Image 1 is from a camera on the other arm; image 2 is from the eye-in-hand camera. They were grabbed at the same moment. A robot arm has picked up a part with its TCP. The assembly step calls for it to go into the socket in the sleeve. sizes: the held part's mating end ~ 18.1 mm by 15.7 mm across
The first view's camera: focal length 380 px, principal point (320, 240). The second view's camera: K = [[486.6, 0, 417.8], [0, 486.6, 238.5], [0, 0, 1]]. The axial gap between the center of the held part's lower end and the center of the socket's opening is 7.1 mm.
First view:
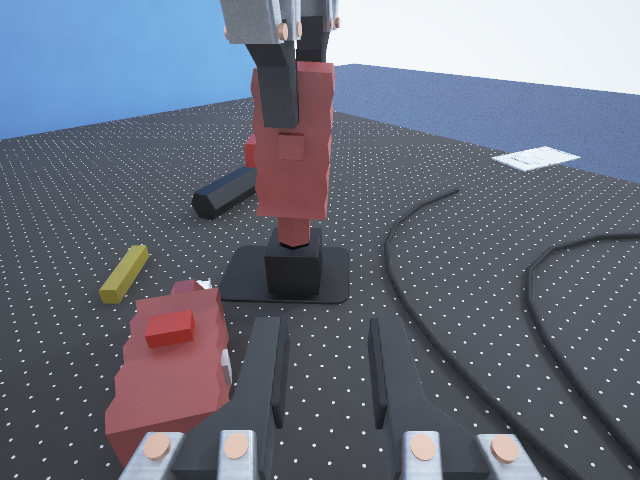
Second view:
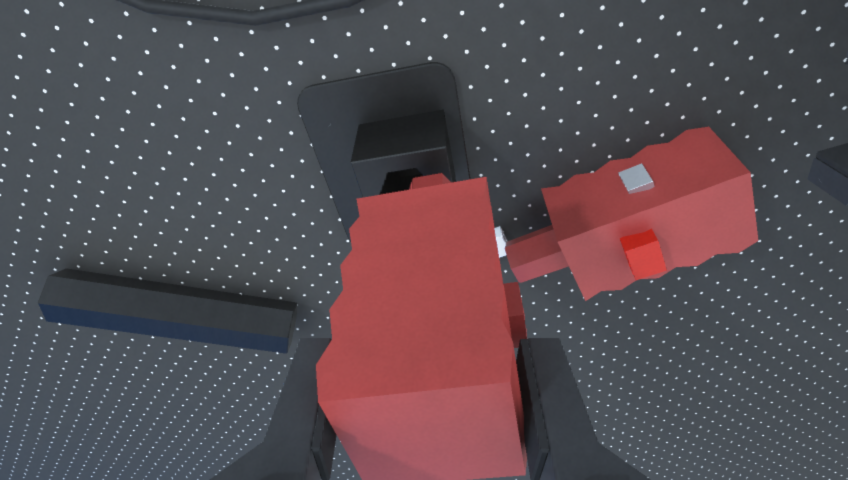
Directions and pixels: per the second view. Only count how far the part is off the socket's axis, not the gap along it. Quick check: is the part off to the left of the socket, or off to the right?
It's off to the right.
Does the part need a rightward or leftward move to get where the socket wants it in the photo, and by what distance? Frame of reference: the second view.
Leftward, 8 mm
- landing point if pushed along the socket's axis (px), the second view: (432, 182)
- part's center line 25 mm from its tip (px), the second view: (431, 244)
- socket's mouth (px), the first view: (294, 240)
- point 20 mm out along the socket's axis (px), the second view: (405, 230)
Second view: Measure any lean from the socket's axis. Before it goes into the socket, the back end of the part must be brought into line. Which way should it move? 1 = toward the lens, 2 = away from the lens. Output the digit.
2
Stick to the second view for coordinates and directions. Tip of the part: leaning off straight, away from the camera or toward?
Away
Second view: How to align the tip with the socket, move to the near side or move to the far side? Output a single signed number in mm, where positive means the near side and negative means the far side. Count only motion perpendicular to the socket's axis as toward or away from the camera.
-3
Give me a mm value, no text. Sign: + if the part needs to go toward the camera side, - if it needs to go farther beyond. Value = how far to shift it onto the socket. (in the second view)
-3
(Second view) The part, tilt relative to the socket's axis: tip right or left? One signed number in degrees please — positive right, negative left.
+1
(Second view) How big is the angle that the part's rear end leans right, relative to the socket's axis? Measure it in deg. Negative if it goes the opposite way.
-1
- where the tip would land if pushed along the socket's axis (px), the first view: (295, 249)
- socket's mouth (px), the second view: (406, 191)
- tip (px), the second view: (432, 195)
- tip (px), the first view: (294, 238)
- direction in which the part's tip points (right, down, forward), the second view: [0.03, -0.60, 0.80]
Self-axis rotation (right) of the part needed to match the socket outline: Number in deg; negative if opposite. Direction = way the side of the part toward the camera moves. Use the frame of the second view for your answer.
+1
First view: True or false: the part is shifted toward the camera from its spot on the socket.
True
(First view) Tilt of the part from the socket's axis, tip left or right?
left
